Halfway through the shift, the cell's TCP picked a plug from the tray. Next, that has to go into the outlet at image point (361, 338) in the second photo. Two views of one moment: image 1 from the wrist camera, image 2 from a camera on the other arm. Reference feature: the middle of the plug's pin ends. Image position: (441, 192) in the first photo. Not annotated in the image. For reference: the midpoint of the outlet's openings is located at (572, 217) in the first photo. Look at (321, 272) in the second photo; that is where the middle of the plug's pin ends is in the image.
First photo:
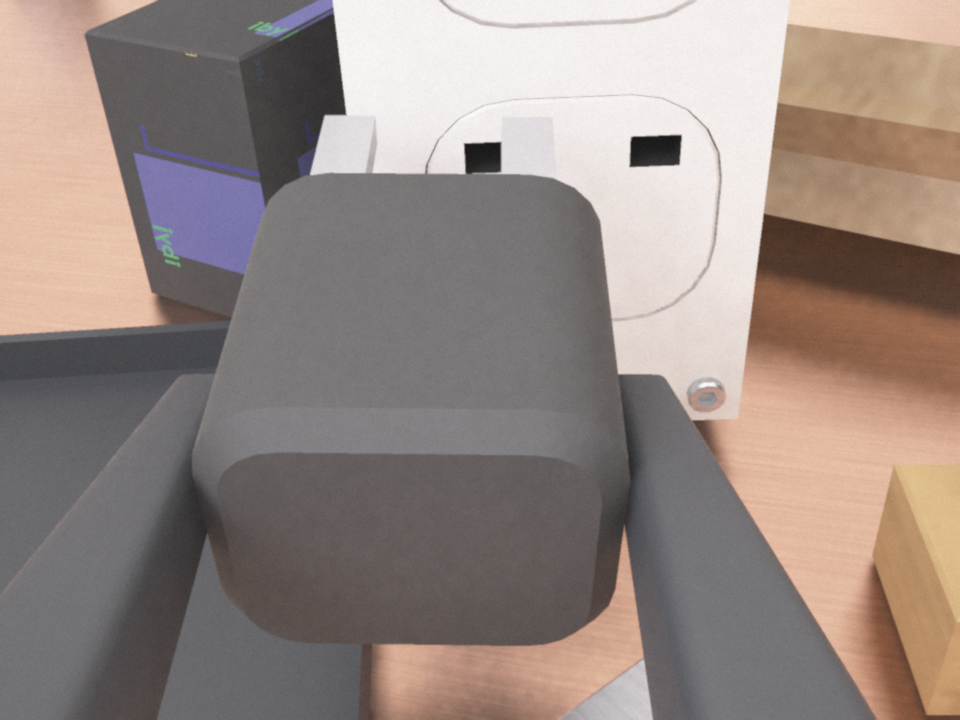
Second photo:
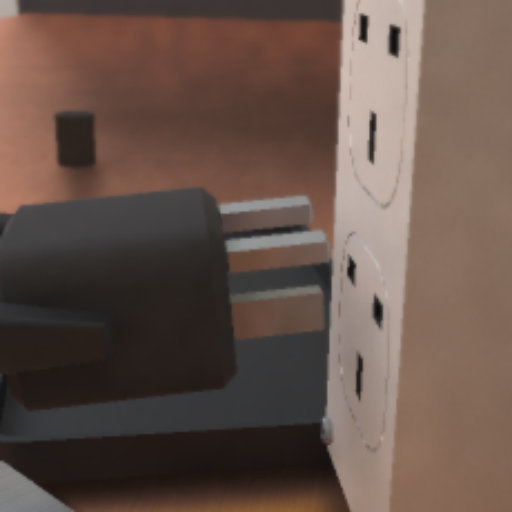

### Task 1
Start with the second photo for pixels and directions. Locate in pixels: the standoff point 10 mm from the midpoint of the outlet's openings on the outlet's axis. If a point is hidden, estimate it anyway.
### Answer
(306, 340)
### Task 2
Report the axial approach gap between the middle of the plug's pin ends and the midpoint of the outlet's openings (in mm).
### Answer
4.5 mm
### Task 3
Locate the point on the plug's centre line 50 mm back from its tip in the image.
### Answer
(64, 300)
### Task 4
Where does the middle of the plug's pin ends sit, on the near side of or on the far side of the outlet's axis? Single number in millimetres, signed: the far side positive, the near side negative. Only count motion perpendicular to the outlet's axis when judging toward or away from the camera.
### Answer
14.0
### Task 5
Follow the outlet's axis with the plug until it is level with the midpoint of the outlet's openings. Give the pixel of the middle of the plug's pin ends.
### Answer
(344, 271)
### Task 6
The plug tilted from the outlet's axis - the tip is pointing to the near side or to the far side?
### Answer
near side
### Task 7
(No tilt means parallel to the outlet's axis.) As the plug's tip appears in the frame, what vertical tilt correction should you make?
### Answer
Tip tilted down
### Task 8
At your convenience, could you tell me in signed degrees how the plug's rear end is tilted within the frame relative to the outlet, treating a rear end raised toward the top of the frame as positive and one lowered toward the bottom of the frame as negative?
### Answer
-5°
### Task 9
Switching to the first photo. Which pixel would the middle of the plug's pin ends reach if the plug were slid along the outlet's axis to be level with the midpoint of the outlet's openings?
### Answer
(441, 177)
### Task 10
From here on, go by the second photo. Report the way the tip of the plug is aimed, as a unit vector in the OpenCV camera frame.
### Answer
[0.99, -0.11, 0.06]
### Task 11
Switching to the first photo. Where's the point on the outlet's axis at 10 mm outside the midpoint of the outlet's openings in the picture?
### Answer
(577, 254)
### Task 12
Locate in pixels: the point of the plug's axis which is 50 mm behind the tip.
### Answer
(419, 475)
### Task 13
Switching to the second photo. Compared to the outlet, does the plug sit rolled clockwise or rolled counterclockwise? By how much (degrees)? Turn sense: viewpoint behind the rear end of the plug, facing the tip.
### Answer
clockwise, 2°
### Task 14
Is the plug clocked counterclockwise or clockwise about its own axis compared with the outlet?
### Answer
clockwise
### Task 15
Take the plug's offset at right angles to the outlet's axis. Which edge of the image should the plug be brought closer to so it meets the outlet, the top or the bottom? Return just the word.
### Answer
bottom
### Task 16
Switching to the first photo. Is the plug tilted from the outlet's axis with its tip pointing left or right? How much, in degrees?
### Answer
right, 1°
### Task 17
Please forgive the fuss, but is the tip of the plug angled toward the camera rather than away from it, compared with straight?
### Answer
Yes
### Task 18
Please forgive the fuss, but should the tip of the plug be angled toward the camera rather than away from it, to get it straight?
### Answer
No
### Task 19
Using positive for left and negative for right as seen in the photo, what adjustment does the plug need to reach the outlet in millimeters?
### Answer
-17.4 mm
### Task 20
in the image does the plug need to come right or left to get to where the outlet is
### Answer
right
